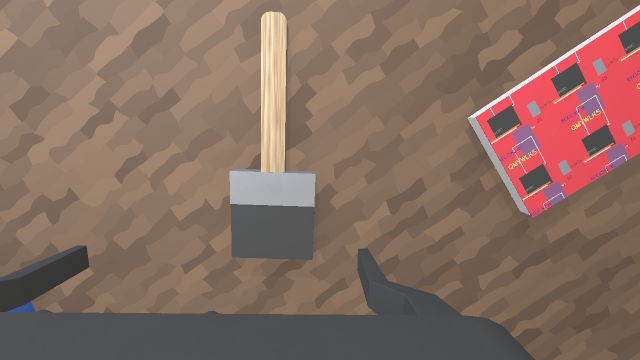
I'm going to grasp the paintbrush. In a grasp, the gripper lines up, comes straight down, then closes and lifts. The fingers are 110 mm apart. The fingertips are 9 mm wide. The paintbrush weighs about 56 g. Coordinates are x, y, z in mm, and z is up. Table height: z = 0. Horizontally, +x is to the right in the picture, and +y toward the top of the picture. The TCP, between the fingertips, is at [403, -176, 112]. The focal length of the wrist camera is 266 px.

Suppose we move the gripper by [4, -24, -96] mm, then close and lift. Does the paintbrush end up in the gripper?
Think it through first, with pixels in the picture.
Open fingertips: [203, 229] and [344, 231]
Their height above the table: 16 mm
Way in: clear.
Between the pads: nothing. They close 4 mm short of it.
Answer: No.
